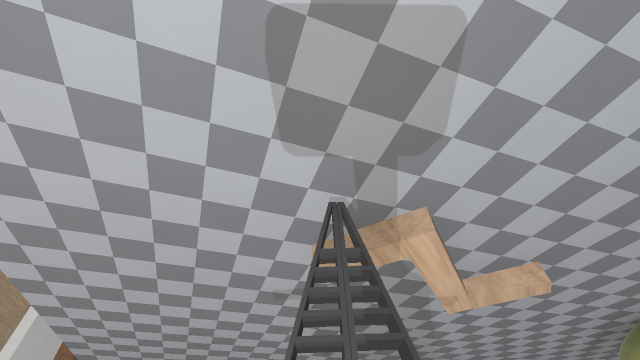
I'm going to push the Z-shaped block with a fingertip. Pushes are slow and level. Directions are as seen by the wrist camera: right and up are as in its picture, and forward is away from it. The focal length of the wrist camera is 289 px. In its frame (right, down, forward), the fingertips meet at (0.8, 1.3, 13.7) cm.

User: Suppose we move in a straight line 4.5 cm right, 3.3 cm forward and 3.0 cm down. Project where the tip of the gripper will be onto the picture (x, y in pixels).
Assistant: (409, 252)

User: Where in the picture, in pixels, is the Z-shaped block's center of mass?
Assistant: (439, 270)

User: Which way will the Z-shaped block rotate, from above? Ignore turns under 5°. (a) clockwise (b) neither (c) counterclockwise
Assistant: b
